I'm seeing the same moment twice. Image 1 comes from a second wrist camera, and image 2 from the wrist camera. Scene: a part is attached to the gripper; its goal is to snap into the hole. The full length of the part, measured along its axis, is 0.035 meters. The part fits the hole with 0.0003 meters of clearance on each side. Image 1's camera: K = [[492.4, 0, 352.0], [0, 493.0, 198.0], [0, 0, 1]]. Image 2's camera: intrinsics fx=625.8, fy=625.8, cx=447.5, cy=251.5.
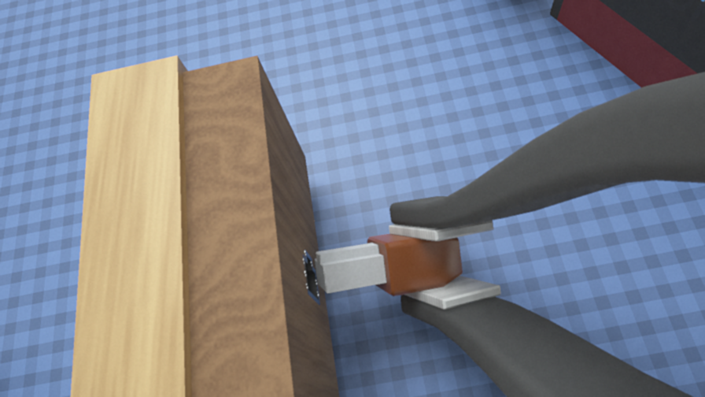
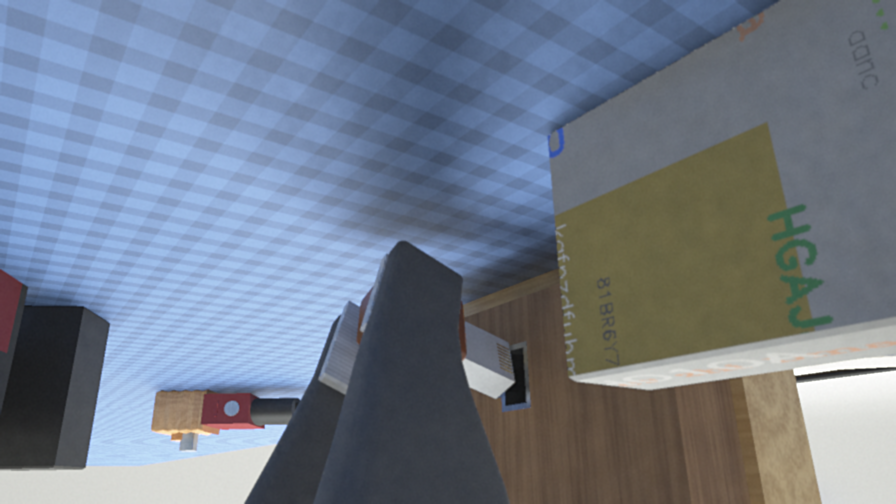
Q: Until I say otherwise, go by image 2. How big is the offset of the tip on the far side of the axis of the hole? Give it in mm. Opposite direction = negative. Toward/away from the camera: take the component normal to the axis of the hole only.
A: 2
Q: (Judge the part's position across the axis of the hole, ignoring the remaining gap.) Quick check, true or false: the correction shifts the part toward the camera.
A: True
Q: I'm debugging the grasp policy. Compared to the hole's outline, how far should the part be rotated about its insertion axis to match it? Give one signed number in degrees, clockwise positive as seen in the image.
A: 27°
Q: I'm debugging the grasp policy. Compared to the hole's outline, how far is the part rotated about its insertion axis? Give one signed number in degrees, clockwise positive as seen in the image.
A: -27°
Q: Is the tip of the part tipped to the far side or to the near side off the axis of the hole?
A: Near side
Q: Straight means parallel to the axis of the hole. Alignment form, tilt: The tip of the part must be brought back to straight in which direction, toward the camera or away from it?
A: The tip must be brought back 7° away from the camera.
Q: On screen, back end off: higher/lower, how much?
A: Higher, 16°
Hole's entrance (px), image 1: [311, 281]
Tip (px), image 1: [320, 275]
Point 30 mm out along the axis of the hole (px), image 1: [434, 257]
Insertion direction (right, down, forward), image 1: [-0.98, 0.20, 0.06]
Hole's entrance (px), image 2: [514, 376]
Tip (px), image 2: [503, 370]
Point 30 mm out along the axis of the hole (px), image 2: [399, 365]
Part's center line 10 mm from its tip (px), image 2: [467, 353]
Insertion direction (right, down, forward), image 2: [0.81, 0.19, 0.55]
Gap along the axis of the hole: 2 mm
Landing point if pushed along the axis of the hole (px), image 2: [509, 371]
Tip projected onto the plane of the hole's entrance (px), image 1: [312, 276]
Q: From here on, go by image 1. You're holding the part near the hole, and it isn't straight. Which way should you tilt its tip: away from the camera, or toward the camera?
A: away
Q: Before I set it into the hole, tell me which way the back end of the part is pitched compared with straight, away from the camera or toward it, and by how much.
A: Away from the camera by 18°
